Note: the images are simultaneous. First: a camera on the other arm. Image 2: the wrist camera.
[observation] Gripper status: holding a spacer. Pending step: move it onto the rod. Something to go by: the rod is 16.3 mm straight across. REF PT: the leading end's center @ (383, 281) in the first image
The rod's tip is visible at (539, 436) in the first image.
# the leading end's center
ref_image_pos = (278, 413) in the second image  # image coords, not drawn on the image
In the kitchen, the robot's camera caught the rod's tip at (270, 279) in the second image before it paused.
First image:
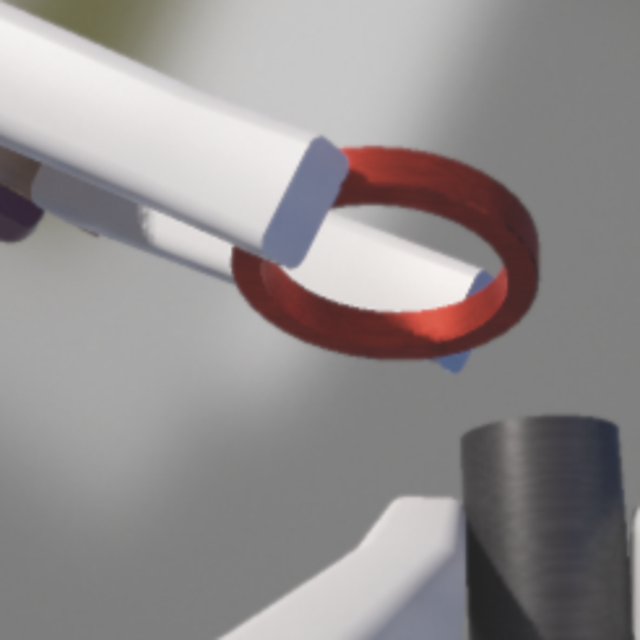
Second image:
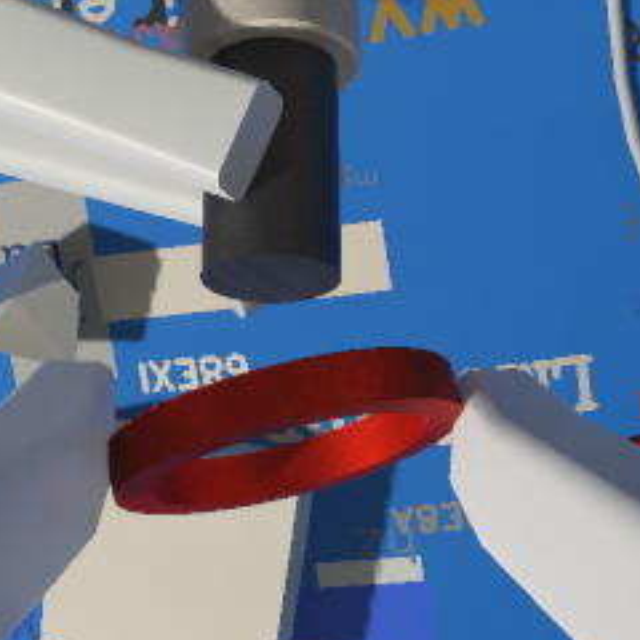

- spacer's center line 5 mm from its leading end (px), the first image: (387, 245)
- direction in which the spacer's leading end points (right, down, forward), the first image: [-0.08, 0.80, -0.59]
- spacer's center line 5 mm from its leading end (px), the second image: (291, 461)
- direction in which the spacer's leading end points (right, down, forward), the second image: [-0.19, -0.85, 0.48]
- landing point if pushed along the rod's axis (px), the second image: (281, 221)
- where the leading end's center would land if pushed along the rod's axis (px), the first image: (389, 459)

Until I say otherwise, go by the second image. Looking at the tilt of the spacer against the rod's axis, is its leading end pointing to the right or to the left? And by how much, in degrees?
left, 15°

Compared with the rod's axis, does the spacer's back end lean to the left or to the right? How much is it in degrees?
right, 15°

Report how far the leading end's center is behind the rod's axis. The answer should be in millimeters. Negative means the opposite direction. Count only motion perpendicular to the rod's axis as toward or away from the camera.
-17.2

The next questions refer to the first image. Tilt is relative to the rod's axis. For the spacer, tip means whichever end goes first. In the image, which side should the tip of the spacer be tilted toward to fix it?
Right

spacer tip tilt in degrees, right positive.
-5
